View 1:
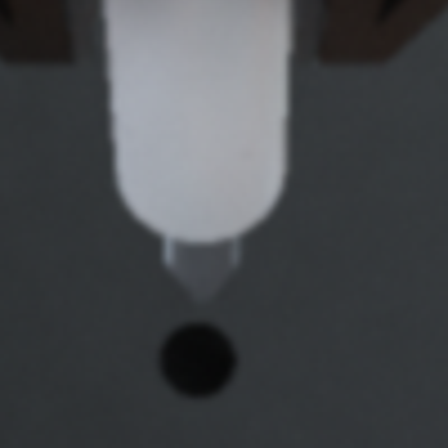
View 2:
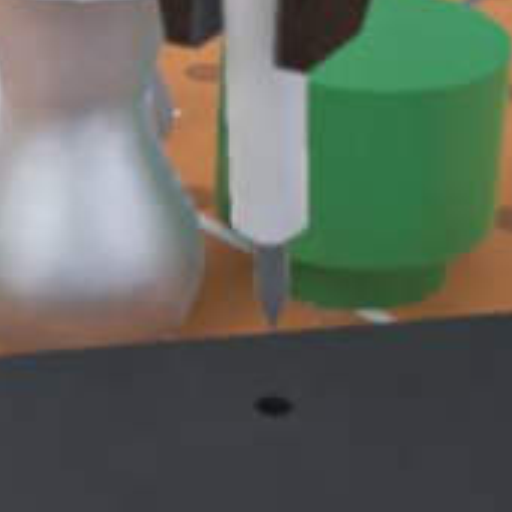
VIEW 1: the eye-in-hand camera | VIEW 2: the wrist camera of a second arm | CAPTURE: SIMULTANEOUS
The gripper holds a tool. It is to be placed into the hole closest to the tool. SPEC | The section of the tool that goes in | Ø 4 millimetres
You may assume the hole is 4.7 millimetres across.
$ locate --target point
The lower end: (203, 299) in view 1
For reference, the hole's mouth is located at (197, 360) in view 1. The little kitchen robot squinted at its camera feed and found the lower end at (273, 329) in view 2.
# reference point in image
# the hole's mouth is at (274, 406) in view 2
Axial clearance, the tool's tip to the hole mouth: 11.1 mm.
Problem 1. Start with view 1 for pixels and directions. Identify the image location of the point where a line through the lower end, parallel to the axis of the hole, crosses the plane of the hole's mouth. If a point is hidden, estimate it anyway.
(202, 343)

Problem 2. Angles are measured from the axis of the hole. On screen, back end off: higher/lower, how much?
Higher, 11°

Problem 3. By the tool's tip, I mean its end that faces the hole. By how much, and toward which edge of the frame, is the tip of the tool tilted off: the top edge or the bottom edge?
11° toward the bottom edge

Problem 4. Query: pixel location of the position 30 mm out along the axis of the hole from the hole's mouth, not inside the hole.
(197, 229)

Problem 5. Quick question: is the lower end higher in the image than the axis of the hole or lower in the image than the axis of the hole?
higher

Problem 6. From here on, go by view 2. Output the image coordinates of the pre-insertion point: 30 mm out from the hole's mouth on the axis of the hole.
(288, 183)

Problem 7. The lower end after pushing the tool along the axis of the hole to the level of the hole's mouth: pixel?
(268, 409)

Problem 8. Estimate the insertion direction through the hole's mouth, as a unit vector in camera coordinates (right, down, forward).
[-0.04, 0.90, 0.43]

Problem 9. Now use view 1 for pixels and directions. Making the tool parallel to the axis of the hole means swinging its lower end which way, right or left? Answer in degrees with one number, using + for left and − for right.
0

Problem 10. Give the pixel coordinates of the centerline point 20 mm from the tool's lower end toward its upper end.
(199, 132)

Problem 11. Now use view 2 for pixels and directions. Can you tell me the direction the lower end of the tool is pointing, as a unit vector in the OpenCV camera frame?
[0.05, 0.81, 0.58]

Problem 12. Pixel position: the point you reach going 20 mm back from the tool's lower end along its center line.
(269, 192)

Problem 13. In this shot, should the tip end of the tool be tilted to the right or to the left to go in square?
It should be tilted to the left.

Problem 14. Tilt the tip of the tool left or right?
Left
